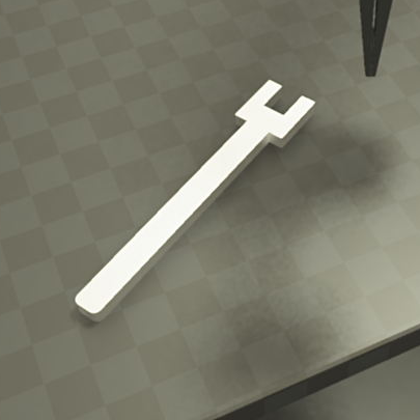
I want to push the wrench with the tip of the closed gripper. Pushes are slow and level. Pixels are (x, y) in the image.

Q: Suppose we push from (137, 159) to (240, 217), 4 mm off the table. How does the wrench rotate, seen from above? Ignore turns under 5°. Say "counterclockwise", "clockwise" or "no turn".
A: counterclockwise
